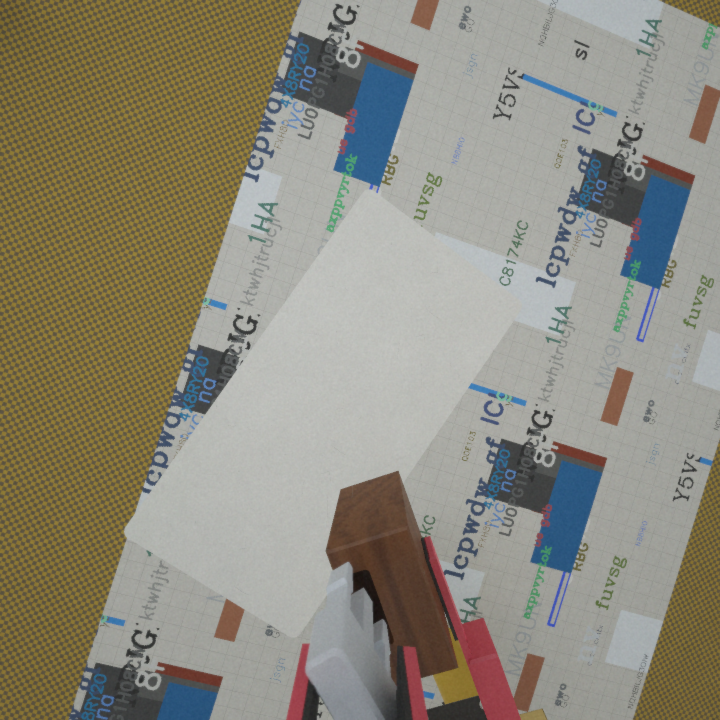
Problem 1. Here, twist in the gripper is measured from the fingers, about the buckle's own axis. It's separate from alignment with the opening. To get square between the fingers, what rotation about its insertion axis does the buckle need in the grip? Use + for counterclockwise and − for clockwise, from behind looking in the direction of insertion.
-32°
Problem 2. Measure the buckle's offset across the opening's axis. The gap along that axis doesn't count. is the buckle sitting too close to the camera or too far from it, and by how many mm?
too close to the camera, 10.3 mm
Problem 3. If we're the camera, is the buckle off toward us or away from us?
toward us
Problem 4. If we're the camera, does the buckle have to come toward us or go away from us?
away from us
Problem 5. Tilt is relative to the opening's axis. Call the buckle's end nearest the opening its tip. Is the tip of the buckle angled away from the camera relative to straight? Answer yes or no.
yes
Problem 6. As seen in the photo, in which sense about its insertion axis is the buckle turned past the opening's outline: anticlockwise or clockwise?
anticlockwise
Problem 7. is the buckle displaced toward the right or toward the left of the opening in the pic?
toward the left
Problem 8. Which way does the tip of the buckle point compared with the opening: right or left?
Left
